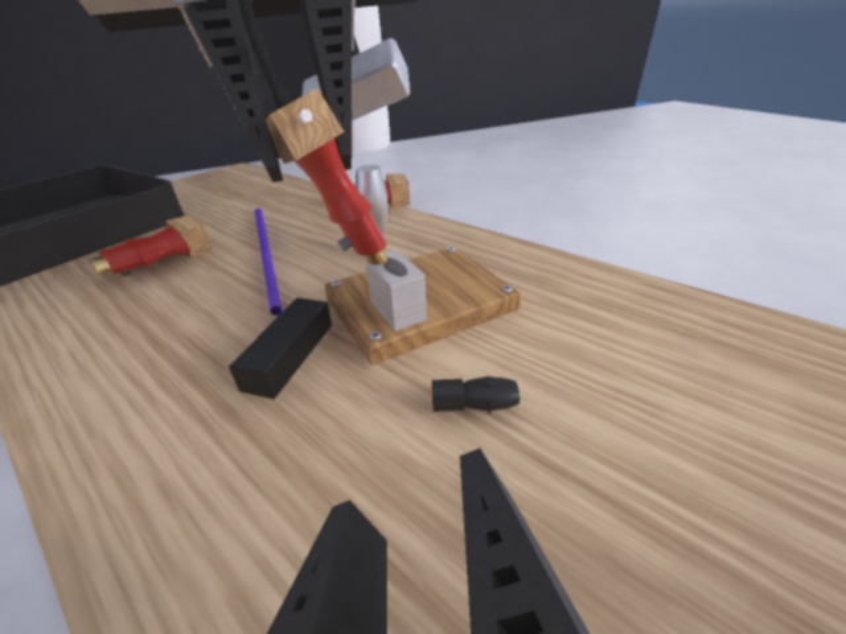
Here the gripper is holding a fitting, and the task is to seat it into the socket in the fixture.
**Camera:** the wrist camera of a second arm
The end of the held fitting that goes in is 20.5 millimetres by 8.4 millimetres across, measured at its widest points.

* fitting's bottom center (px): (377,259)
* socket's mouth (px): (393,266)
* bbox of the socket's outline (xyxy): [380, 257, 407, 276]
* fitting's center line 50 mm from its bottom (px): (316,156)
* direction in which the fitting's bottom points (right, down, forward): [0.44, 0.76, 0.48]
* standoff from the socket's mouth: 4 mm
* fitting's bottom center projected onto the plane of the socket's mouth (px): (378,266)
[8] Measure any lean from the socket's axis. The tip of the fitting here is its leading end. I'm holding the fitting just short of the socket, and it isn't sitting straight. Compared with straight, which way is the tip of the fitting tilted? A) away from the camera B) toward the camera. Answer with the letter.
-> B
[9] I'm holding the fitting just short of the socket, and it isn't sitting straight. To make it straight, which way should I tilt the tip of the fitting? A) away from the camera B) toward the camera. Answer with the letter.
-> A
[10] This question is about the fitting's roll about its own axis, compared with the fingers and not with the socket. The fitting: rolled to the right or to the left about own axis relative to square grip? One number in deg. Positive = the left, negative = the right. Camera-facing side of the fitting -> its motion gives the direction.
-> -12
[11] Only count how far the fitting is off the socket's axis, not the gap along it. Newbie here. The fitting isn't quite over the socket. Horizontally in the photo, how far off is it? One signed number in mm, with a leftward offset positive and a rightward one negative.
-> +7 mm
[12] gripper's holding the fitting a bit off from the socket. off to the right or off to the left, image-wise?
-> to the left
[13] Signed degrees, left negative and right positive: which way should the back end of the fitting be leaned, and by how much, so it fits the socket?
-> +23°
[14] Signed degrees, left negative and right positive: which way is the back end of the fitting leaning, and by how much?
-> -23°
